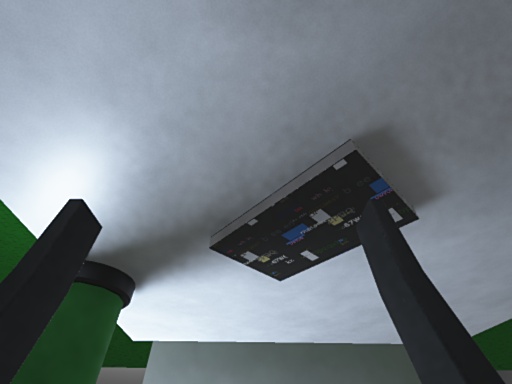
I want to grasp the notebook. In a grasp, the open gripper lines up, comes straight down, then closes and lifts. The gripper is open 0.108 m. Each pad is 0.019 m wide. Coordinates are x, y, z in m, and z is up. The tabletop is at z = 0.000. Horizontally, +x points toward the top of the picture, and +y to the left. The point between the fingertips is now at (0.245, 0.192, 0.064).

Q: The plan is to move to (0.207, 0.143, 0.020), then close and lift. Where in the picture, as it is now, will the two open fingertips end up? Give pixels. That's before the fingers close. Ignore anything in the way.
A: (229, 198) and (399, 199)

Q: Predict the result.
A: The fingers miss it, and close on air.

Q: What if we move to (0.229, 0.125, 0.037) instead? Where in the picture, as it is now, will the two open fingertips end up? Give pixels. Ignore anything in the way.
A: (259, 192) and (463, 193)

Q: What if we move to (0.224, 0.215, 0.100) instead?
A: (11, 329) and (310, 327)

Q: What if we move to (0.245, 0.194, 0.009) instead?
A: (134, 137) and (328, 138)
